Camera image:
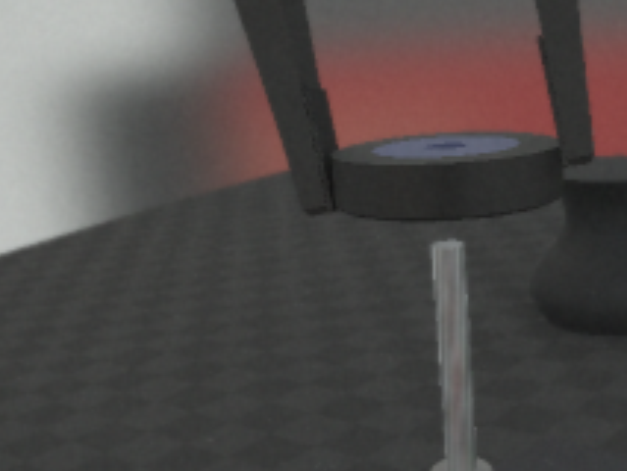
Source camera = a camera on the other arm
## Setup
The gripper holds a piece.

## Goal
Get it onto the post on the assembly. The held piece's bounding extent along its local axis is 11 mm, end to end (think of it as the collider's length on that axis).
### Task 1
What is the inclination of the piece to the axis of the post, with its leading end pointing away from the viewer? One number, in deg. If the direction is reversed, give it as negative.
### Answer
-1

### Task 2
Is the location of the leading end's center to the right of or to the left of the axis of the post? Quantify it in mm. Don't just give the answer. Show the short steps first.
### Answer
Leading end at (449,198), post at (447,244)
Gap along the axis ≈ 10.4 mm
Pushed straight on, it lands at (453,248)
Its miss has a component of 5.3 px to the right
Scale that way ≈ 4.85 px/mm
Offset = 5.3 / 4.85 = 1.1 mm
So: right, 1.1 mm

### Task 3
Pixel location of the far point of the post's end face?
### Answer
(447,240)

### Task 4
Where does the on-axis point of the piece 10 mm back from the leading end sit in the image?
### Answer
(446,149)

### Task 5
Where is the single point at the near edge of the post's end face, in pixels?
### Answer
(447,248)

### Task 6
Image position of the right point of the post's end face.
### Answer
(464,243)

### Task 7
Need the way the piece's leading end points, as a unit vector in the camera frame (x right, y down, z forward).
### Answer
[0.08, 0.94, 0.33]

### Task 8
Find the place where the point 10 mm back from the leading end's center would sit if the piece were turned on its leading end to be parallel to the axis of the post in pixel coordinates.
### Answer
(446,149)

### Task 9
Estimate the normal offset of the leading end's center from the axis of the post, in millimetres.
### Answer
3.5 mm
